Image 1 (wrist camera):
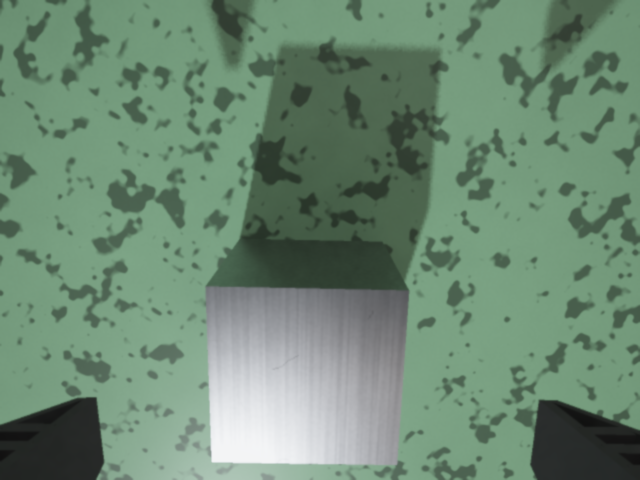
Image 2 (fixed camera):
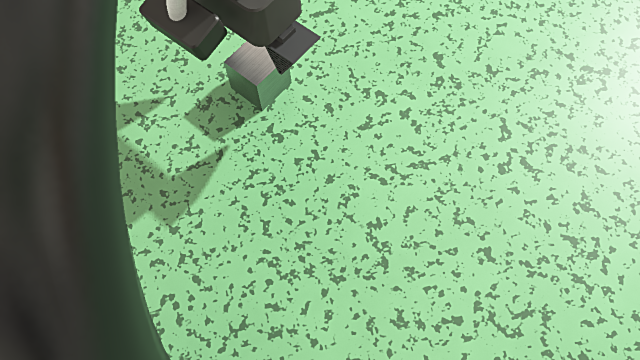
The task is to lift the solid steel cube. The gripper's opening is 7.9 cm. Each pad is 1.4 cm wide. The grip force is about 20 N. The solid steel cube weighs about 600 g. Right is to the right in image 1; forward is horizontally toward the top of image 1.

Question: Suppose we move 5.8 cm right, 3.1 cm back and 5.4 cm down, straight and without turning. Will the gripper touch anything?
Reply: Yes.
